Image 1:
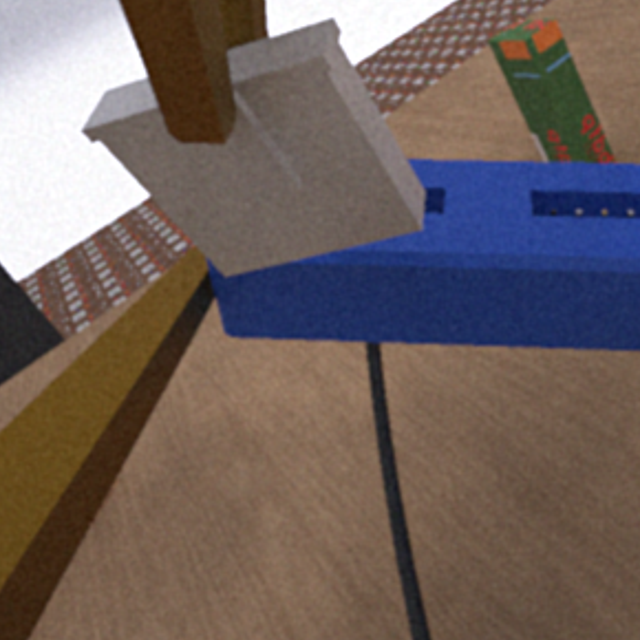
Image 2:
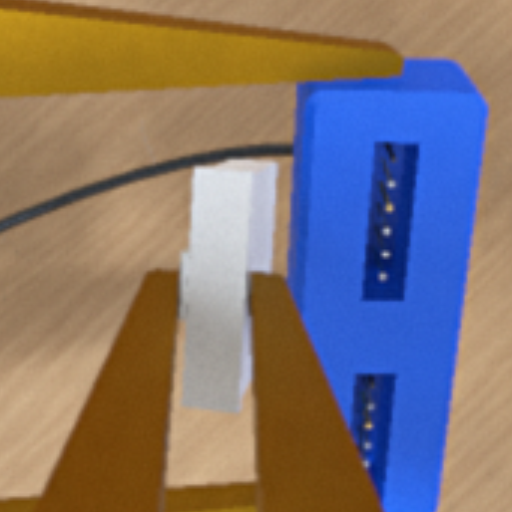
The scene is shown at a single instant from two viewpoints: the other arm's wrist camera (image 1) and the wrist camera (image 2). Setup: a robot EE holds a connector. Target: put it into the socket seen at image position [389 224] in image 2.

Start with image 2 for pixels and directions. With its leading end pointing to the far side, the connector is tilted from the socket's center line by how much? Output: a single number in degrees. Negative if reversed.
21.6

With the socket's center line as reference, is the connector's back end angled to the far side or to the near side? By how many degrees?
21.6° to the near side

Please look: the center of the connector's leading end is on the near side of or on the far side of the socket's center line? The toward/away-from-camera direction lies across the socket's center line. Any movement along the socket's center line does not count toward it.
near side

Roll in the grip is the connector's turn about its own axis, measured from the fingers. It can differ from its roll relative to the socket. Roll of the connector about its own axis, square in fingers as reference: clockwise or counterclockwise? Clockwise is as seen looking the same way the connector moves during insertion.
clockwise

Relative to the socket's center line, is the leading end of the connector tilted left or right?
right
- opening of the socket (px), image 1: (359, 198)
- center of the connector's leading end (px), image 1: (325, 235)
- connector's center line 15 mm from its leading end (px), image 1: (267, 157)
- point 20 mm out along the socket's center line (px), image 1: (349, 91)
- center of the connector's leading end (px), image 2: (250, 253)
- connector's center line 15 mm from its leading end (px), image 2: (233, 271)
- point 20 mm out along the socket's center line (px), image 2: (411, 290)
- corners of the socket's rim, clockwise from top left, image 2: (374, 141), (420, 142), (403, 301), (361, 300)
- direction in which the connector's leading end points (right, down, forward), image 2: [0.22, -0.01, 0.98]
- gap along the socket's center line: 10.6 mm
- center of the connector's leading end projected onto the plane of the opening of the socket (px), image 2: (248, 220)
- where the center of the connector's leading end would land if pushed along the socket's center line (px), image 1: (332, 295)

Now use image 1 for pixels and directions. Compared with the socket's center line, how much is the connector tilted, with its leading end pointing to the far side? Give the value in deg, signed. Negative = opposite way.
5.9
